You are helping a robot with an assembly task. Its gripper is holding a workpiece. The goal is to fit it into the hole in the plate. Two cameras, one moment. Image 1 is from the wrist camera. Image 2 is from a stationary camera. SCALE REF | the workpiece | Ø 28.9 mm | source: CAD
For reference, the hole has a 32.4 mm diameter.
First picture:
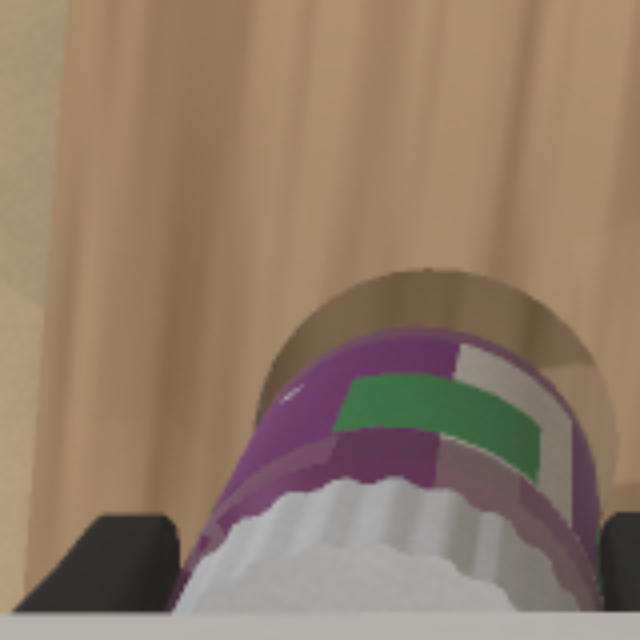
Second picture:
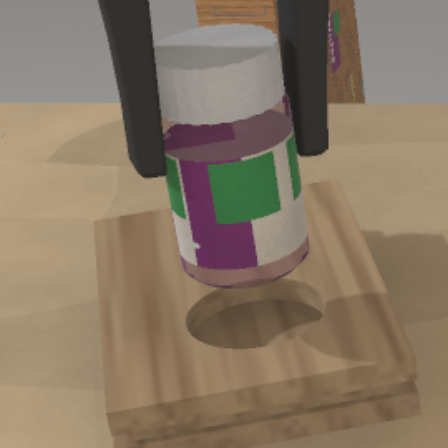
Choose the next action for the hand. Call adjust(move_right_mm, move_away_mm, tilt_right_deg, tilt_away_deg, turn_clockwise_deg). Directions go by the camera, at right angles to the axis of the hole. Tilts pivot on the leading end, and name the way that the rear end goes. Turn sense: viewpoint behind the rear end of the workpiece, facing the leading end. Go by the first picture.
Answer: adjust(0.2, 0.1, 0, 0, 0)
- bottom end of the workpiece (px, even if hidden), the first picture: [423, 491]
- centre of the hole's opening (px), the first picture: [435, 447]
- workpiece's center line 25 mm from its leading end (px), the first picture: [397, 601]
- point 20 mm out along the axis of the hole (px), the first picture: [419, 521]
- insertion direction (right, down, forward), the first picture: [0.03, -0.26, 0.97]
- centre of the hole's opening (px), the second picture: [255, 312]
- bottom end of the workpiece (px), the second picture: [246, 262]
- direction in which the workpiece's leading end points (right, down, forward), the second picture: [0.11, 0.87, 0.49]
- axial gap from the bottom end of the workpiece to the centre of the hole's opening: 0.013 m
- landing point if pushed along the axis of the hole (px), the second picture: [254, 312]
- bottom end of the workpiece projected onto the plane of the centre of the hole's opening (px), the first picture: [433, 445]
